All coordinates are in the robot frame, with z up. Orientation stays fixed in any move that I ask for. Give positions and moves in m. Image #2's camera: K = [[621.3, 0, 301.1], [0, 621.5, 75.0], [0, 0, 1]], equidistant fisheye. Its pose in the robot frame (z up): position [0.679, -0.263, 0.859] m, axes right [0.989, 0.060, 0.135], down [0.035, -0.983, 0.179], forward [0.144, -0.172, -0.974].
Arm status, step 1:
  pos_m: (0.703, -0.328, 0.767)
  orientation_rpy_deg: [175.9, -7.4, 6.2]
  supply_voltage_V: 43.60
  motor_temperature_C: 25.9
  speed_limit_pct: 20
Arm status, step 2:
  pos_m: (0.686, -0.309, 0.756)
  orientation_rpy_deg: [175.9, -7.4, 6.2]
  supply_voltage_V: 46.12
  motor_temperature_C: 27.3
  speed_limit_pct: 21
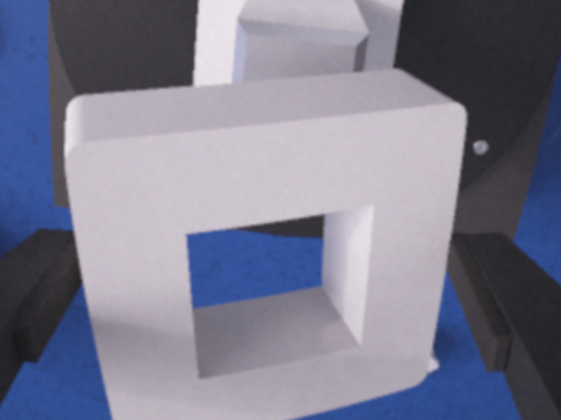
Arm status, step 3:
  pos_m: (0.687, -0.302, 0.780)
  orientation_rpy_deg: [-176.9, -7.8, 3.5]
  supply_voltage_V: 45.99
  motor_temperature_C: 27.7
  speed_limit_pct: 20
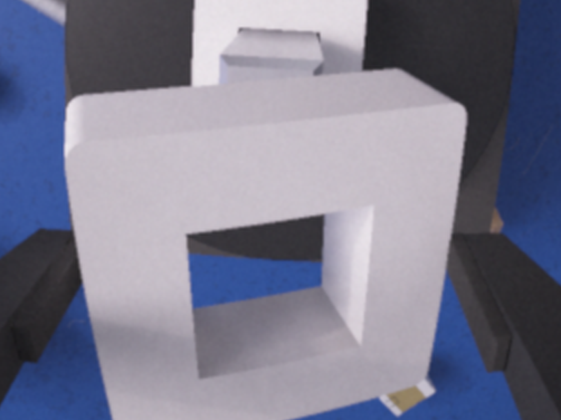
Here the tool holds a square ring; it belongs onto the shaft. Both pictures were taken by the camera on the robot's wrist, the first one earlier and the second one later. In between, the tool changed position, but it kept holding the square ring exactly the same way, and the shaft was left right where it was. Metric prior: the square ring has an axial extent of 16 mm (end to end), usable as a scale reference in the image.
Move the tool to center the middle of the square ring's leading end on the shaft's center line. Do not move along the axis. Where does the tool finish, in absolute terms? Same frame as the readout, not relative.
(0.687, -0.292, 0.780)
